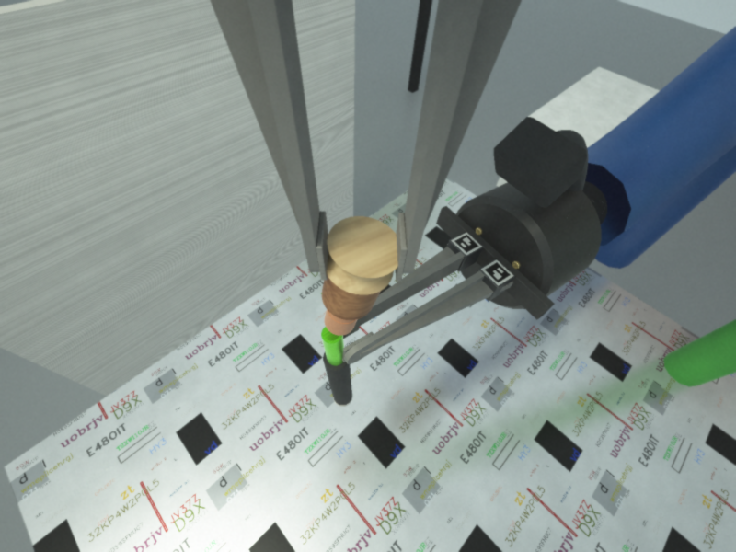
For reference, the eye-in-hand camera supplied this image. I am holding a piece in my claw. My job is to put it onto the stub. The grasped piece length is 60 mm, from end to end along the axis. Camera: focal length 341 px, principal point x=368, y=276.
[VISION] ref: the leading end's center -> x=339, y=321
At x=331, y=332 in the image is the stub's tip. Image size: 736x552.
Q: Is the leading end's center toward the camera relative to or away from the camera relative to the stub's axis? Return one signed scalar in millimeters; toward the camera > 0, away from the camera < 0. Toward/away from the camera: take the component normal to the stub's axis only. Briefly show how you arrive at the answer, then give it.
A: Leading end at x=339, y=321, stub at x=331, y=332
Gap along the axis ≈ 8.2 mm
Pushed straight on, it lands at x=340, y=328
Its miss has a component of 3.0 px away from the camera
Scale that way ≈ 1.85 px/mm
Offset = 3.0 / 1.85 = 1.6 mm
Answer: -1.6

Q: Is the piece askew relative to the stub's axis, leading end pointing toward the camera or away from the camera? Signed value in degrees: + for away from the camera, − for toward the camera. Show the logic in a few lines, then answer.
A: Leading end at x=339, y=321
50 mm back along its center line: x=359, y=261
If it were straight, that would be at x=332, y=259
The difference has a component of 4.2 px toward the camera
At about 2.28 px/mm, that's 4.2 / 2.28 = 1.8 mm
Its back end leans asin(1.8 / 50) = 2° that way, so its leading end points away from the camera
Answer: 2

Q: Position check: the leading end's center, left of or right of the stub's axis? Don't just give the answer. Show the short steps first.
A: Leading end at x=339, y=321, stub at x=331, y=332
Gap along the axis ≈ 8.2 mm
Pushed straight on, it lands at x=340, y=328
Its miss has a component of 9.4 px right
Scale that way ≈ 2.03 px/mm
Offset = 9.4 / 2.03 = 4.6 mm
Answer: Right
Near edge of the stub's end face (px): x=332, y=340
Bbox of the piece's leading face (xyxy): [324, 307, 354, 335]
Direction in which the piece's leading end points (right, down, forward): [-0.21, 0.53, 0.82]
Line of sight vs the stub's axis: 24°
